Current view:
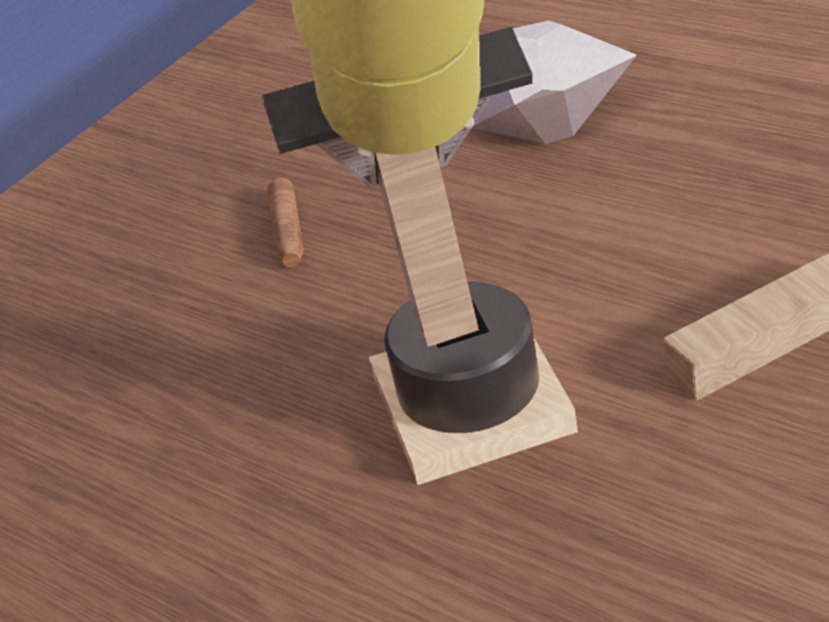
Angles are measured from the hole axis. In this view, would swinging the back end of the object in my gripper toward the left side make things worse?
Yes
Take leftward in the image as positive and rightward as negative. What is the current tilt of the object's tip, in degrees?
-2°
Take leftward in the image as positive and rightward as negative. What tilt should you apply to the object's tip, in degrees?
2°
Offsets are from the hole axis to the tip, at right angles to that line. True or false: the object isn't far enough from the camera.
True
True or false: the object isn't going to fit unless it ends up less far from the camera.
False
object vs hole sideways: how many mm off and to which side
4 mm, left
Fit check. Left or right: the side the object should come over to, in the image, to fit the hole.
Right
